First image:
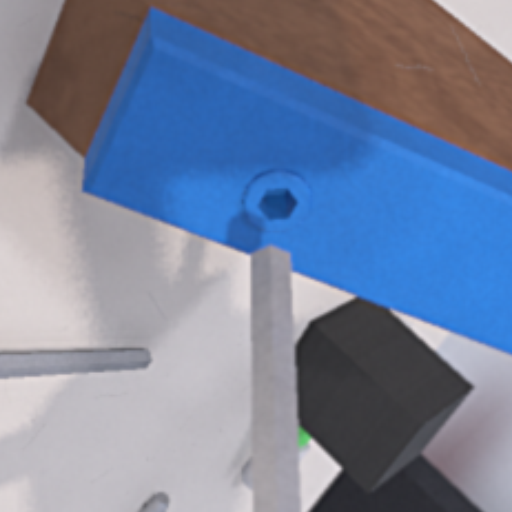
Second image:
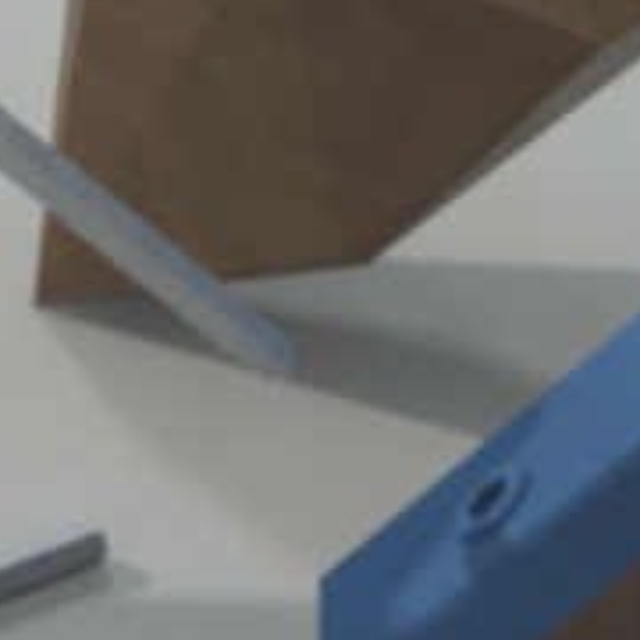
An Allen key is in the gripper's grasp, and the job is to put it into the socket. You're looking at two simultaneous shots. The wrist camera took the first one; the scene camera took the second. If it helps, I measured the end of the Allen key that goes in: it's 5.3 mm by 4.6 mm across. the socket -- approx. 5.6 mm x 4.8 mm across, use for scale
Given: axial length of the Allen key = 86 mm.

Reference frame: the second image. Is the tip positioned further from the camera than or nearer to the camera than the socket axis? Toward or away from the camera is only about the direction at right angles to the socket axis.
further

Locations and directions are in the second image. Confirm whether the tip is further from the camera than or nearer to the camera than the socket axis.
further

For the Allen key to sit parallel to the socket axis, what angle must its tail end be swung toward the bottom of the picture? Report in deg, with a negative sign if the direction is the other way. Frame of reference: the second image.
-3

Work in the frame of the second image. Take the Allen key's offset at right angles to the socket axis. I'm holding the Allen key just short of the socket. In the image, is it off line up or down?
down

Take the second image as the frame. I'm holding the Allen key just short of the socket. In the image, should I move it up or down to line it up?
up

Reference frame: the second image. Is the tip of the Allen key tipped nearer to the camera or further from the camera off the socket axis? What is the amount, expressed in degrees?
further, 9°

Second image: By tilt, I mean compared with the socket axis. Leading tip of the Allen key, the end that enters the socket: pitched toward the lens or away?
Away
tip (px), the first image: [270, 260]
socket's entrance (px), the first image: [277, 204]
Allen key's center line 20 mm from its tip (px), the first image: [273, 396]
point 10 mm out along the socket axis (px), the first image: [284, 246]
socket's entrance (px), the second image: [486, 498]
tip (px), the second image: [278, 362]
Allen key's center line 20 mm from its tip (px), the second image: [135, 247]
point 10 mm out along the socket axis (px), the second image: [415, 434]
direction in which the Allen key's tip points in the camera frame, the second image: [0.67, 0.56, 0.49]
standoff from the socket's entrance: 23 mm
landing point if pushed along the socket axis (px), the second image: [442, 507]
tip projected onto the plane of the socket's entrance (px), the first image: [256, 159]
